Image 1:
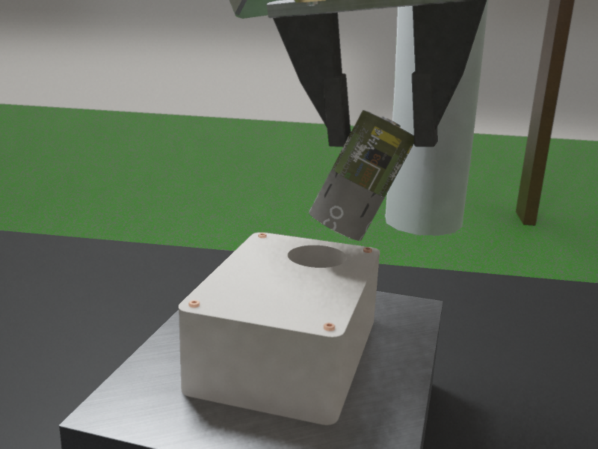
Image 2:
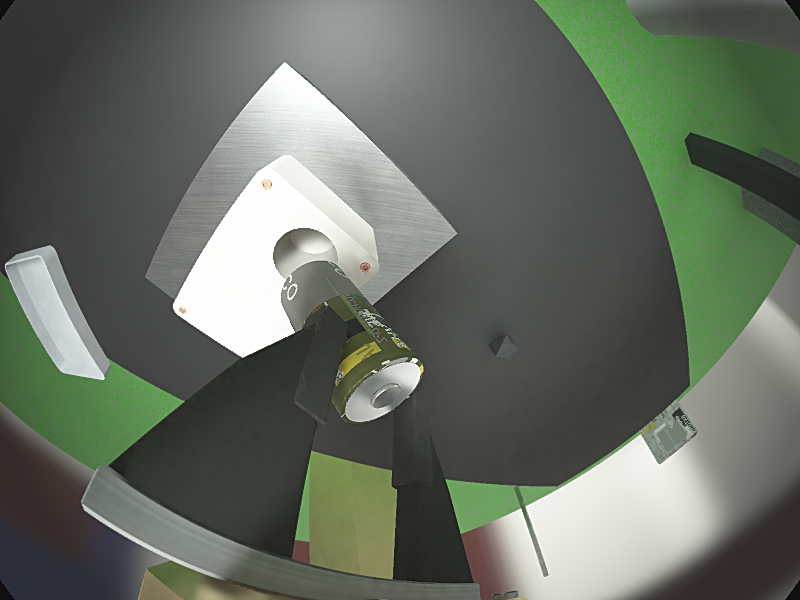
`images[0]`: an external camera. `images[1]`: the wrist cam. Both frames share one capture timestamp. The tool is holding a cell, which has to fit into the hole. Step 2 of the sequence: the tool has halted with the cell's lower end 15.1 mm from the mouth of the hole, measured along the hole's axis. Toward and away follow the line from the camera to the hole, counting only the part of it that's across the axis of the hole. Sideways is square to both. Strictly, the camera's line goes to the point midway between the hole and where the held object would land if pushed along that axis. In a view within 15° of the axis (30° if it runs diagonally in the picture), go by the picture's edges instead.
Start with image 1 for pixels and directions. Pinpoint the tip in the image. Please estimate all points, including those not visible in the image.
(334, 226)
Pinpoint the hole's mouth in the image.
(317, 255)
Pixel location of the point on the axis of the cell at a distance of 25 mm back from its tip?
(362, 176)
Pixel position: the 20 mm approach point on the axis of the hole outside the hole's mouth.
(319, 213)
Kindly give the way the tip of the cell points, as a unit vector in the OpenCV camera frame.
[-0.46, 0.87, 0.16]
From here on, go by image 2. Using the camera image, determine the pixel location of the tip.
(313, 291)
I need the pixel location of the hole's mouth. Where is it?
(304, 258)
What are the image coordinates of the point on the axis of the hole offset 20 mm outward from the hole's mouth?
(297, 285)
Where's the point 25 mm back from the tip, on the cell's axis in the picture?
(342, 334)
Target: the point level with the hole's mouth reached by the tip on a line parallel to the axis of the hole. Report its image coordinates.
(317, 270)
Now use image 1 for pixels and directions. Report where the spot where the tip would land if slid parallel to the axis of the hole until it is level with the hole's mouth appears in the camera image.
(332, 258)
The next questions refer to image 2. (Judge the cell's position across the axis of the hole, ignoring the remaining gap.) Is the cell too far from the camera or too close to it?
Too far from the camera, by 4.1 mm.
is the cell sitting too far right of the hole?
yes
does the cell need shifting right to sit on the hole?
no
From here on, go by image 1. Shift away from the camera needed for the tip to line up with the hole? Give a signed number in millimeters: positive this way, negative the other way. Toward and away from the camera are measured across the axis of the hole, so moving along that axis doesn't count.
2.4
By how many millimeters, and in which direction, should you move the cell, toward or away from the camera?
2.4 mm away from the camera
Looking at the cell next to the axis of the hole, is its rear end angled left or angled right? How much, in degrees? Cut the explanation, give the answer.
24.6° right
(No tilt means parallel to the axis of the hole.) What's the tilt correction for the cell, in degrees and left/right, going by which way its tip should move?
24.6° right
